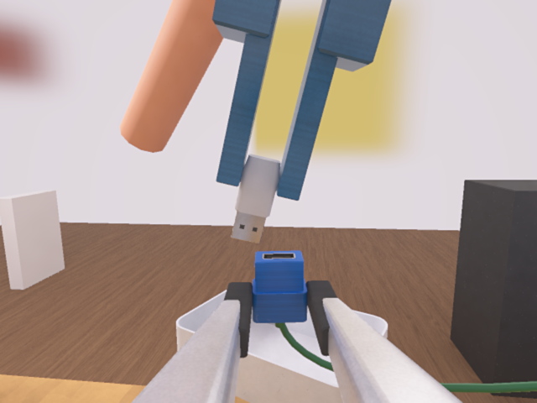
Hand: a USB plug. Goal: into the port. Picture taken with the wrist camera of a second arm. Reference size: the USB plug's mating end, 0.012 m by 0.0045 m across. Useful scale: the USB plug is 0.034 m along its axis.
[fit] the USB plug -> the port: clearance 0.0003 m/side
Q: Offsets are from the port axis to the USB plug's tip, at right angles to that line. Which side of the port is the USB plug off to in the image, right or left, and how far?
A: Left, 13.6 mm
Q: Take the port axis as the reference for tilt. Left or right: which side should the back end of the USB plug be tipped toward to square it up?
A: Left
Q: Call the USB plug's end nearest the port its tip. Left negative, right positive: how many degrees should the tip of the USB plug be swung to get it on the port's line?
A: 15°
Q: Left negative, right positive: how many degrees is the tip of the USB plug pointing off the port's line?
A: -15°
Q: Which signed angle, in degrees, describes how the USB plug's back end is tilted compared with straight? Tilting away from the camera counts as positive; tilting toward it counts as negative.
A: -3°
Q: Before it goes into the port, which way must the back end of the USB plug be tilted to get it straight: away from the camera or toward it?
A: The back end must be tilted 3° away from the camera.
